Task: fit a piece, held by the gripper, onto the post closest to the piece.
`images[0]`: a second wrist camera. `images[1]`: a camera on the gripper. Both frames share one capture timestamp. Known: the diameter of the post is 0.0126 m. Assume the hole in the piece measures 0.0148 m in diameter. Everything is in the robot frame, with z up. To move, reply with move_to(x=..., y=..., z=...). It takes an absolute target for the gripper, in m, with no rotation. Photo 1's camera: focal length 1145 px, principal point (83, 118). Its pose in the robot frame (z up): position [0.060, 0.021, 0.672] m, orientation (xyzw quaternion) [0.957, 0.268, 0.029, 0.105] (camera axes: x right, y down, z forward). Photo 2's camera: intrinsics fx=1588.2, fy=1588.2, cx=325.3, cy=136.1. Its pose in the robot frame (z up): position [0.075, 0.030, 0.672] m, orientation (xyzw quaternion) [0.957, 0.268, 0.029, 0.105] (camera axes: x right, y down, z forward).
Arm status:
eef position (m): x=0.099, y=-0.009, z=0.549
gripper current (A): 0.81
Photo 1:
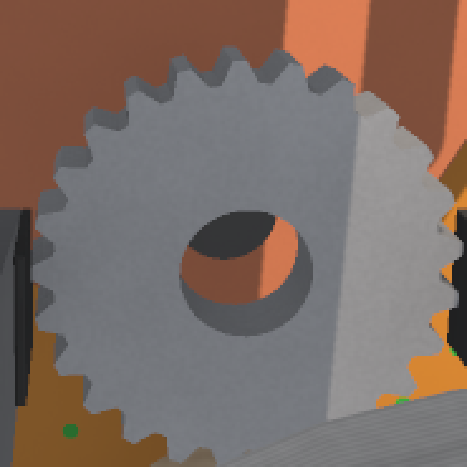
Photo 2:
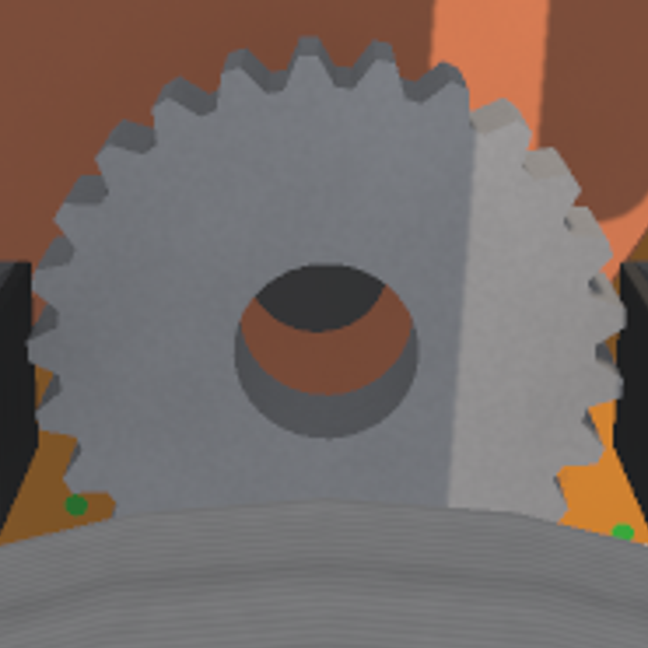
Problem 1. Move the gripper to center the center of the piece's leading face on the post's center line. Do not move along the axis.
move_to(x=0.097, y=-0.007, z=0.549)
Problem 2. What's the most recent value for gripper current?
0.81 A
